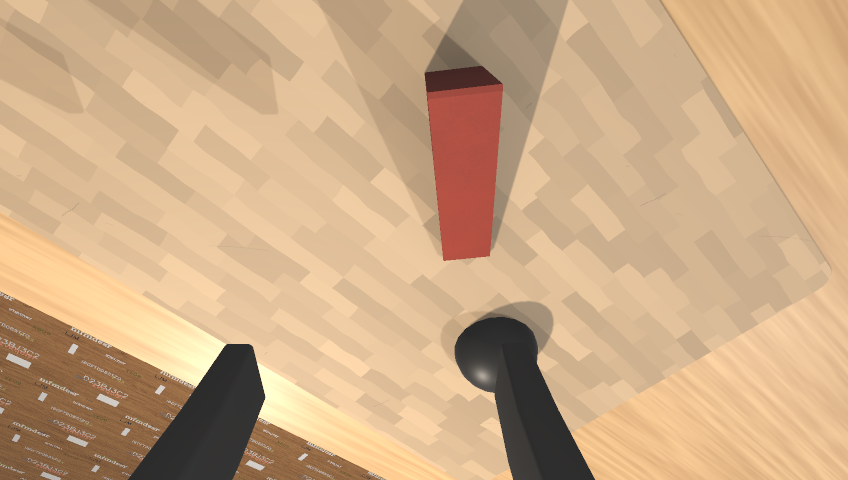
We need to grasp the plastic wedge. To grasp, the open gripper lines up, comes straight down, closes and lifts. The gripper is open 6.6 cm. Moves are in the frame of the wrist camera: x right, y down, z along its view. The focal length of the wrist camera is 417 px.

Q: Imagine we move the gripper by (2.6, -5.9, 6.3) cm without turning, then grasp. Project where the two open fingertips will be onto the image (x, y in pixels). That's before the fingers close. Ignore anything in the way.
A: (379, 188) and (532, 188)

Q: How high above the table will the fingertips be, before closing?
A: 0.8 cm

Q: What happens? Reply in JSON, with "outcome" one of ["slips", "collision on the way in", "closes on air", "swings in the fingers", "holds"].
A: {"outcome": "holds"}
